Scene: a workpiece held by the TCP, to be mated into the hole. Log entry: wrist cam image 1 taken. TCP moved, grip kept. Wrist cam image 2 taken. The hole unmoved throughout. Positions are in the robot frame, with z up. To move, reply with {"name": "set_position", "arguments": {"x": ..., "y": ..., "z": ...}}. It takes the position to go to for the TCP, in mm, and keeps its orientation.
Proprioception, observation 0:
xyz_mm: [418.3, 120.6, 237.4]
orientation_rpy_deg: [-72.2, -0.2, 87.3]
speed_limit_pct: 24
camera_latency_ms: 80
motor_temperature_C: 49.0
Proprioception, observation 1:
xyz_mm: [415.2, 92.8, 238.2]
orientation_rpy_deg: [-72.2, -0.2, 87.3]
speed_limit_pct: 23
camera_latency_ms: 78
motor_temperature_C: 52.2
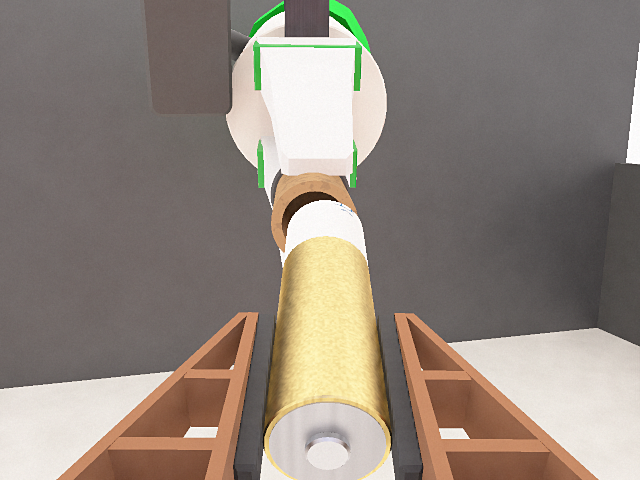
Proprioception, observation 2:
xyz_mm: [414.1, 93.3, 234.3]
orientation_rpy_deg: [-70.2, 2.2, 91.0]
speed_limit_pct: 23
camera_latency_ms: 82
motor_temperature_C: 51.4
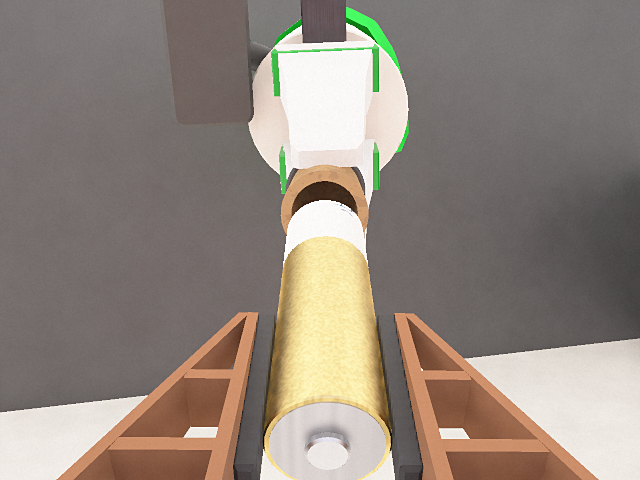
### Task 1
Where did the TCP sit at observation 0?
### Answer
[418.3, 120.6, 237.4]
